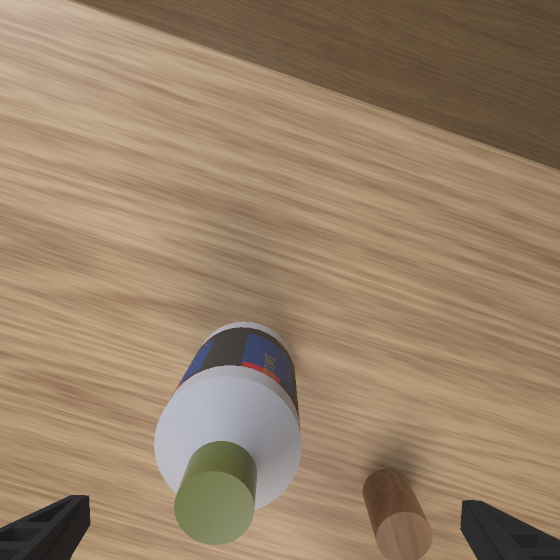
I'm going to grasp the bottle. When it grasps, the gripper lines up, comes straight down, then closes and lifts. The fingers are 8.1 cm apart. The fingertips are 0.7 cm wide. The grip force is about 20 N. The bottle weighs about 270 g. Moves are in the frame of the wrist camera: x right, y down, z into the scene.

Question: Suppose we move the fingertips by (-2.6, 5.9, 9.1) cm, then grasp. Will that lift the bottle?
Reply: No.

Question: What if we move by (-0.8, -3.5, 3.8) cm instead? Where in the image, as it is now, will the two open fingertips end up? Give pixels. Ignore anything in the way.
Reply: (116, 330) and (386, 333)

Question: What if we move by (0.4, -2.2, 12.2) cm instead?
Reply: (202, 339) and (372, 341)

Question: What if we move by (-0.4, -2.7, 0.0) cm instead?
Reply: (69, 387) and (440, 392)
